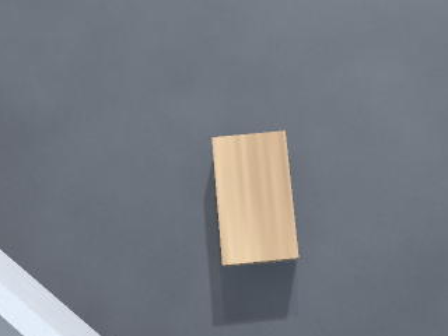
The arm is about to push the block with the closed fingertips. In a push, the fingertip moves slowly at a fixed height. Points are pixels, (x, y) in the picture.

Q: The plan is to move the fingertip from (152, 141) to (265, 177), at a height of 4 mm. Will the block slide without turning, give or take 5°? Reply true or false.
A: false

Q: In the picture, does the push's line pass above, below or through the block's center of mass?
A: Above it

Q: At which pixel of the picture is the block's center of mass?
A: (254, 199)
